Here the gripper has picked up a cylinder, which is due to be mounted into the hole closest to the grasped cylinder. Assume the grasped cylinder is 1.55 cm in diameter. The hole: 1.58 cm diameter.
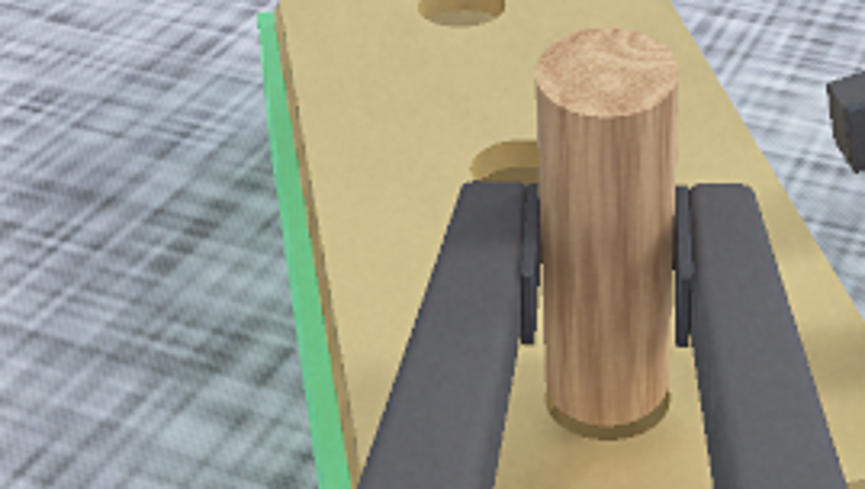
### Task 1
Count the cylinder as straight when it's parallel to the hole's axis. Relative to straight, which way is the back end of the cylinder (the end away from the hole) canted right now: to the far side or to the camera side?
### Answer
Camera side
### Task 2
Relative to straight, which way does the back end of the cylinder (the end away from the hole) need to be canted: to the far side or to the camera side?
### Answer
Far side
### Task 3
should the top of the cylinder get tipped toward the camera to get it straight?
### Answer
no
